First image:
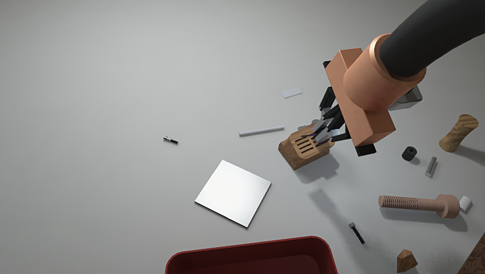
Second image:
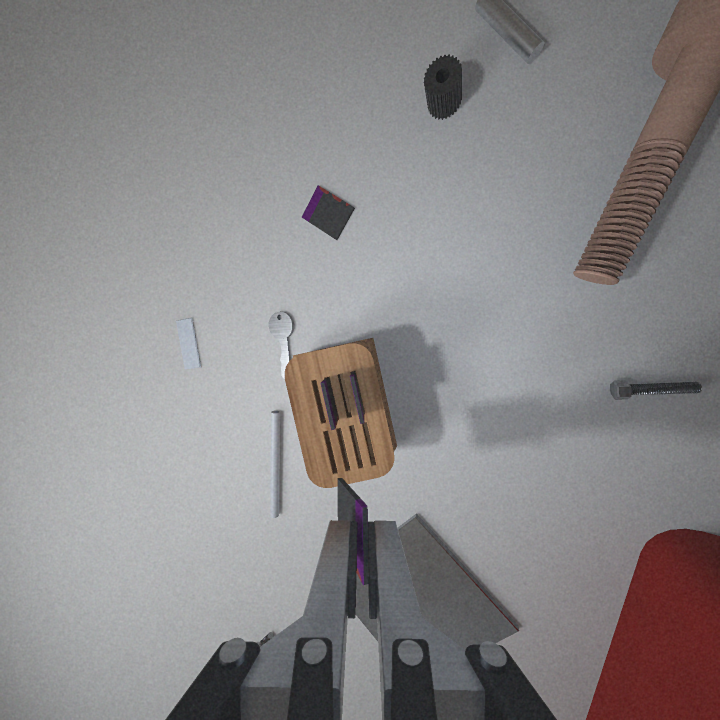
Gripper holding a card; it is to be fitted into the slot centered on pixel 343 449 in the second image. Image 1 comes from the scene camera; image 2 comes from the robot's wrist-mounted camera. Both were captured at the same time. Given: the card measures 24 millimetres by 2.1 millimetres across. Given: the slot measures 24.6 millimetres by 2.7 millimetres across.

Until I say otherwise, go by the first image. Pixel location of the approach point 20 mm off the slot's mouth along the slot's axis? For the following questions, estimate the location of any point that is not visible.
(307, 138)
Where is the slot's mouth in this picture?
(303, 142)
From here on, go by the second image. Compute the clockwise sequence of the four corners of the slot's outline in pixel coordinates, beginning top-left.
(336, 428), (340, 427), (350, 470), (345, 471)
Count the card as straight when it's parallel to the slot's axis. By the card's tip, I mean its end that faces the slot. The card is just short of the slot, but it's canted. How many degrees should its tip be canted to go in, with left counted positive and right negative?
-18°
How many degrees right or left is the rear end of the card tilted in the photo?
18° right.
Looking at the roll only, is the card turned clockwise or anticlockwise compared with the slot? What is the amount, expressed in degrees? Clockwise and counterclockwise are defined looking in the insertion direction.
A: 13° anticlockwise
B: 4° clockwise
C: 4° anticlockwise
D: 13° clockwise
D
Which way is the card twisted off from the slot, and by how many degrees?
Clockwise, 13°
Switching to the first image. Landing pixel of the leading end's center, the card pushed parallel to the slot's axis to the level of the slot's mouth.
(298, 144)
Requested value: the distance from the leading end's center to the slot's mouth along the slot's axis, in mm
41
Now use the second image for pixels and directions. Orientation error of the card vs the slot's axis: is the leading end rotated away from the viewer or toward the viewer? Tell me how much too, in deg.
11° away
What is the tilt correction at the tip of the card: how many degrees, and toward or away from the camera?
11° toward the camera
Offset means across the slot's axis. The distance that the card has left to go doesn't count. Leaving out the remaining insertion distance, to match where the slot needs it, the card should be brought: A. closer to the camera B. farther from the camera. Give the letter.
A
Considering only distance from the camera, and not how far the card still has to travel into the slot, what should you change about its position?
Move it closer to the camera
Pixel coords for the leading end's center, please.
(339, 507)
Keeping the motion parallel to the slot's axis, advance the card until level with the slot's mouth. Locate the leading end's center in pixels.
(345, 466)
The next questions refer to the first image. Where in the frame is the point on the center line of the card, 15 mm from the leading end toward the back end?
(312, 134)
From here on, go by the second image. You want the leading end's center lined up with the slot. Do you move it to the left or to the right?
left
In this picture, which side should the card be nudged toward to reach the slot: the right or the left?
It should be nudged toward the left.
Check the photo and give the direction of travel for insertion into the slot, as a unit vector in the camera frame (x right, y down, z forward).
[0.01, -0.04, 1.00]
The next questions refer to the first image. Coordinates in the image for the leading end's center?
(307, 135)
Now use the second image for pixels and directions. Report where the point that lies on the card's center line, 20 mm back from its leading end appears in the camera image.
(354, 528)
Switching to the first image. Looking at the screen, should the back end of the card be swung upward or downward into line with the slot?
upward
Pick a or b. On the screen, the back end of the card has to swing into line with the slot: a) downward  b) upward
b
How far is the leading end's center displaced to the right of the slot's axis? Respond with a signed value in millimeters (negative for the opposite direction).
-9
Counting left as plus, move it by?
-9 mm
